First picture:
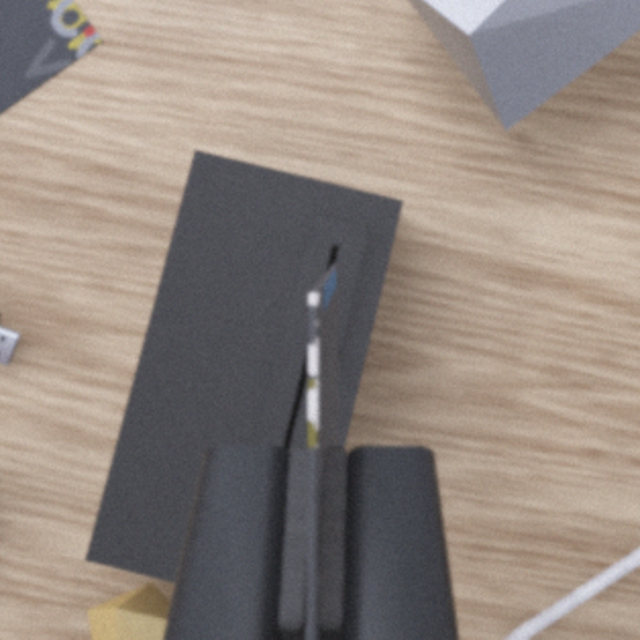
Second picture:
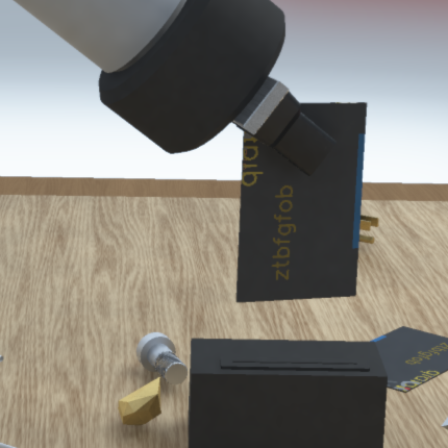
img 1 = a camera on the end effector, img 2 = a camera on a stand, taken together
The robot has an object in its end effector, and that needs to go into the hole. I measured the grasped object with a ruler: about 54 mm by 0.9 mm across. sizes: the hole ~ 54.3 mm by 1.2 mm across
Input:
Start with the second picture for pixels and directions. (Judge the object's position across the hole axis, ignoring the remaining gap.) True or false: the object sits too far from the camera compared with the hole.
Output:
False
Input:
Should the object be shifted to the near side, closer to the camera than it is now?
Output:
No
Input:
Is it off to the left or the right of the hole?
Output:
left
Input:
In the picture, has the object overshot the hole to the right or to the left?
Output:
It has overshot to the left.
